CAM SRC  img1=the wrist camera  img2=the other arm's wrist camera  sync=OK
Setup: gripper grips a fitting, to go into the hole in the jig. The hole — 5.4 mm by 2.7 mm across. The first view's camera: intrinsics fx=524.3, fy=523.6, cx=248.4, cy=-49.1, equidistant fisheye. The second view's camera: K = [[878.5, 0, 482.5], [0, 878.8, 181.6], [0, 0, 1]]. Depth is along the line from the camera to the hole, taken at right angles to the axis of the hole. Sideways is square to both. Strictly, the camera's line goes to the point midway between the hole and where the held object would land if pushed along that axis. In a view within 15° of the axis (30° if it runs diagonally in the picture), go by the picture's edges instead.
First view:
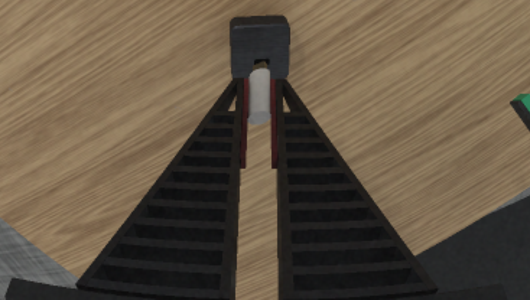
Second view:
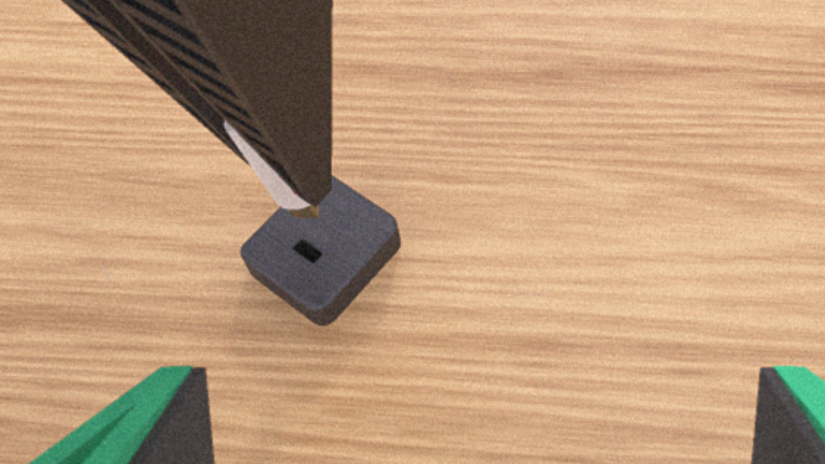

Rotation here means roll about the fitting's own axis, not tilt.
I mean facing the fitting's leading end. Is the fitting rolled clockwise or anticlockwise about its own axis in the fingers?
clockwise
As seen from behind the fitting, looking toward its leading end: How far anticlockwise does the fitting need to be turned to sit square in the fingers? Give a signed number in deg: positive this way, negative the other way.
-29
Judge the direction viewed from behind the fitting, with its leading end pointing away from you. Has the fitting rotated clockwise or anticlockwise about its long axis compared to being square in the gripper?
anticlockwise
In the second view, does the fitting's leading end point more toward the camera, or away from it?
away
